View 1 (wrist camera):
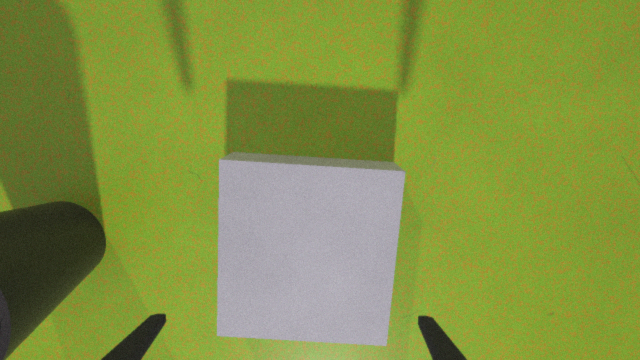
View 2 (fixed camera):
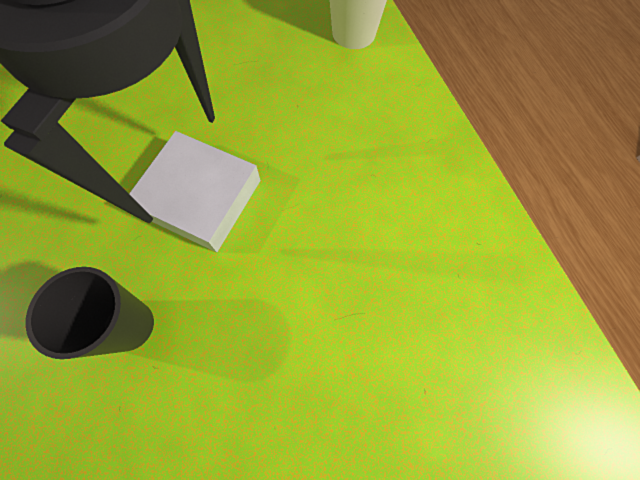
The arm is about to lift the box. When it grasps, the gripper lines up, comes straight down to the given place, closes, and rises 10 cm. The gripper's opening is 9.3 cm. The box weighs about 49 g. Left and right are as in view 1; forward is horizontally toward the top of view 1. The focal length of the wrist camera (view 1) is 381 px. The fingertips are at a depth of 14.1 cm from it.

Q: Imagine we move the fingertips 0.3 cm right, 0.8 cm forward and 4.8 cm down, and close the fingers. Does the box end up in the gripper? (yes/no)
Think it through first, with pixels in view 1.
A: Open fingertips: (210, 248) and (401, 250)
Their height above the table: 1.8 cm
Way in: clear.
The fingers overlap it by 0.9 cm from their tips.
Width at the pads: 8.1 cm
Once gripped, the pads press on it head-on.
Weight: about 49 g
Center of mass: (308, 246), 0.0 cm horizontally from the middle of where it's gripped
The pads can hold that.
Answer: yes

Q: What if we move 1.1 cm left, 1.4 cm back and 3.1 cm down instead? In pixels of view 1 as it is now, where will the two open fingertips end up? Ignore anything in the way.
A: (170, 307) and (374, 309)

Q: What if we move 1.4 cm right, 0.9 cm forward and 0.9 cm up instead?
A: (193, 307) and (465, 309)

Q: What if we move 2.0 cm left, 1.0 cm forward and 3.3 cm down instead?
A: (148, 257) and (355, 259)

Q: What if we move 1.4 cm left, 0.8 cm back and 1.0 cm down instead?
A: (142, 323) and (375, 325)
